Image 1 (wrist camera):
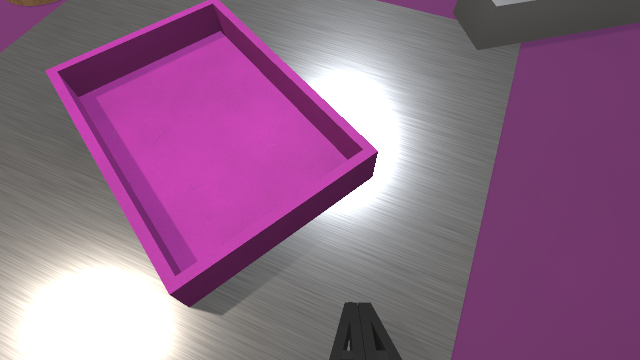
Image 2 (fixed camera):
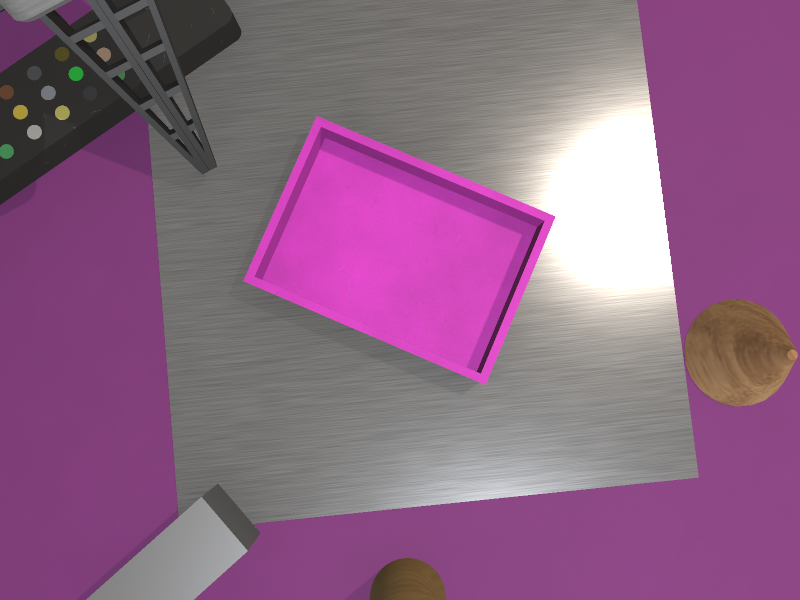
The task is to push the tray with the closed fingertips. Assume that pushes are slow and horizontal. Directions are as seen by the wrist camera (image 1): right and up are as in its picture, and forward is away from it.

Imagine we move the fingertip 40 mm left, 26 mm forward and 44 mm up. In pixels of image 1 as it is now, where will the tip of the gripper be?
(244, 169)

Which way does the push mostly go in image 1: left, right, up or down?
up

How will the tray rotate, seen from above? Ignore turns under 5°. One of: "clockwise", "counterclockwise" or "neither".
neither

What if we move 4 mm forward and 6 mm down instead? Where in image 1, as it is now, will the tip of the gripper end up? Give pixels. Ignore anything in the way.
(356, 325)

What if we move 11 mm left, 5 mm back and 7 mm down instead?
(321, 338)

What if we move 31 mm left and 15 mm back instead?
(247, 330)

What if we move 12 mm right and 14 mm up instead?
(397, 265)
